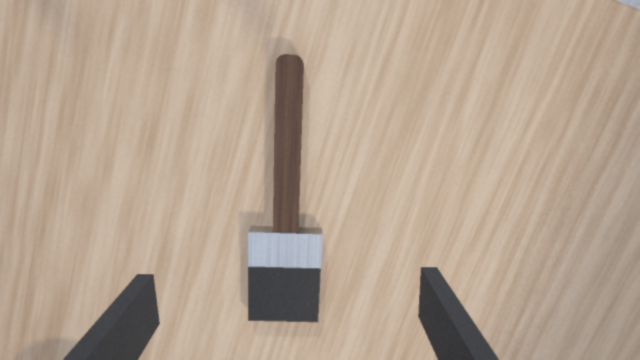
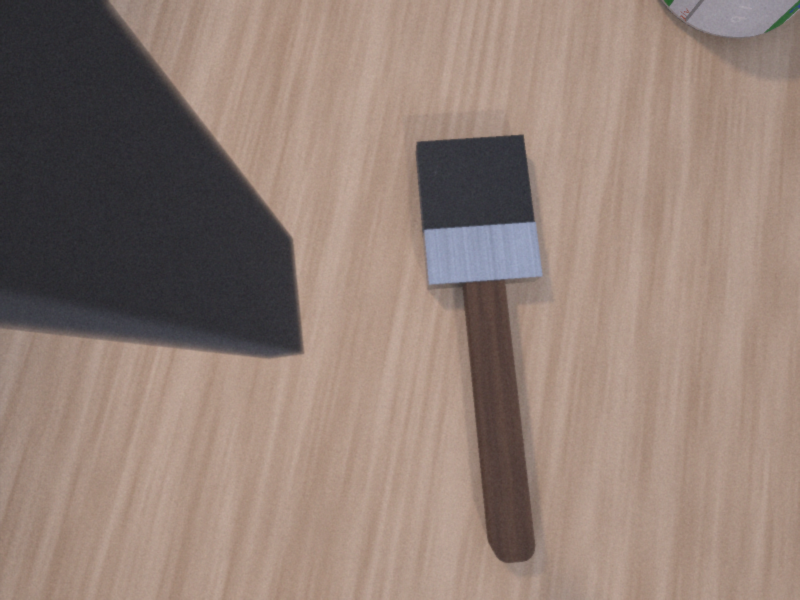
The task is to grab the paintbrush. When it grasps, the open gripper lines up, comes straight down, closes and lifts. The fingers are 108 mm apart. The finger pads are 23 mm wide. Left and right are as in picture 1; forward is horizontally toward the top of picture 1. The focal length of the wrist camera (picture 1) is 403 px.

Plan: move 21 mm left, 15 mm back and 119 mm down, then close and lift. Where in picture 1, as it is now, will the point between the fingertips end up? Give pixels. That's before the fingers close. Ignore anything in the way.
[267, 226]

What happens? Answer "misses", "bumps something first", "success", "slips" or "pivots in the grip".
success
